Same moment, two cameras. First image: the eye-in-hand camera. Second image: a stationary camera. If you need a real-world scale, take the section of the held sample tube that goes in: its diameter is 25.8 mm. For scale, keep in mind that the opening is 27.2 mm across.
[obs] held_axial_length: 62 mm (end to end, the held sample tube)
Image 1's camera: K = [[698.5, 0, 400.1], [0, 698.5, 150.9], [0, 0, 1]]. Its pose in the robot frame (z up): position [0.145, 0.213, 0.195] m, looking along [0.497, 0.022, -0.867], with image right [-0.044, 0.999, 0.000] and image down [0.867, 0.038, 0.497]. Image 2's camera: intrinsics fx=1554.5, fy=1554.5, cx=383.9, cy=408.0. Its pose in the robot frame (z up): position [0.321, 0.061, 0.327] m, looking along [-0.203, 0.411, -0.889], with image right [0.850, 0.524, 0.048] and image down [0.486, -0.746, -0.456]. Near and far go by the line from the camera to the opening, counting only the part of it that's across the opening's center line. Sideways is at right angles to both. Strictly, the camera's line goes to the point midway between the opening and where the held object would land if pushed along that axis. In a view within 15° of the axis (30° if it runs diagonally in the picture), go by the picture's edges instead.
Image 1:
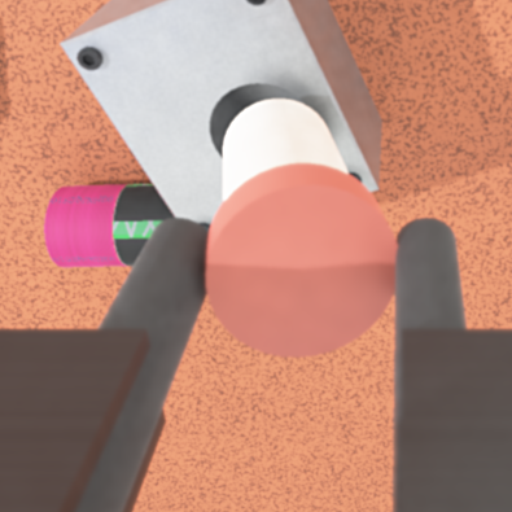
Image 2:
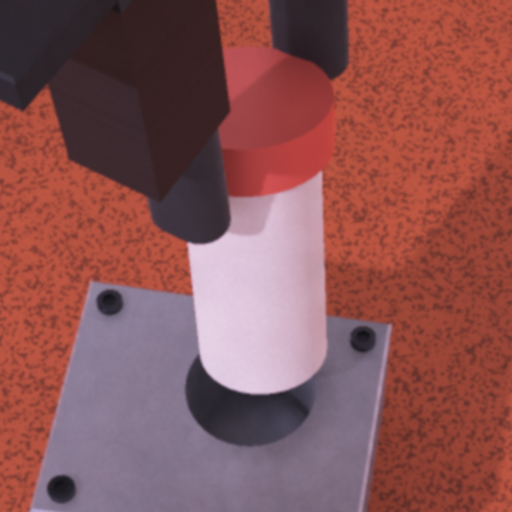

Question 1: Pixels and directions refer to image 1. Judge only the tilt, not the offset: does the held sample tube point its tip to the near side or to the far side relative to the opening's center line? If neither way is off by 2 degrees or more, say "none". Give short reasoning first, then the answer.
Tip at [278, 149]
50 mm back along its center line: [298, 240]
If it were straight, that would be at [236, 286]
The difference has a component of 54.1 px to the near side
At about 4.39 px/mm, that's 54.1 / 4.39 = 12.3 mm
Its rear end leans asin(12.3 / 50) = 14° that way, so its tip points to the far side
=> Far side
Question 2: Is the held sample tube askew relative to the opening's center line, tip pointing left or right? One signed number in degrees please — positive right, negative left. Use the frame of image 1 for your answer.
-9
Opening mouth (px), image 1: [263, 132]
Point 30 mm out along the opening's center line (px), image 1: [239, 198]
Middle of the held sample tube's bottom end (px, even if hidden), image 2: [263, 352]
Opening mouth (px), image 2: [250, 387]
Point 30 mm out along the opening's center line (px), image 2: [246, 313]
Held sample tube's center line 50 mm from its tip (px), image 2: [249, 153]
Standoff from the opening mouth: 7.9 mm
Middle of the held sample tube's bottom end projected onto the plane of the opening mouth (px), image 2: [264, 370]
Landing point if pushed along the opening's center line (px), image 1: [283, 133]
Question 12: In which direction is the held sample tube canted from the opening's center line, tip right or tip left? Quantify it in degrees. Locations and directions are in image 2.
Right, 1 degree
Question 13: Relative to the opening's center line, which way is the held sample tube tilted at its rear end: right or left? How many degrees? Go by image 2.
Left, 1 degree
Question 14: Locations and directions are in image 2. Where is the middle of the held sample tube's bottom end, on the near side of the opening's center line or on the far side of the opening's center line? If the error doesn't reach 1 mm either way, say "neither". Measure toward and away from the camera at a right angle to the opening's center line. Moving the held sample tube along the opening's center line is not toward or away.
Far side
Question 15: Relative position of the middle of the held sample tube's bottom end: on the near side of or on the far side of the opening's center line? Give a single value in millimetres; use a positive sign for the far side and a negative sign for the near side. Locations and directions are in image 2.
3.8
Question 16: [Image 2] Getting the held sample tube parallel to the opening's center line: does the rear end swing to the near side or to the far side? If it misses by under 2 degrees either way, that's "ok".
Near side
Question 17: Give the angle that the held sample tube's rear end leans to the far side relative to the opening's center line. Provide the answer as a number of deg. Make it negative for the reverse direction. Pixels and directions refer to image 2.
17
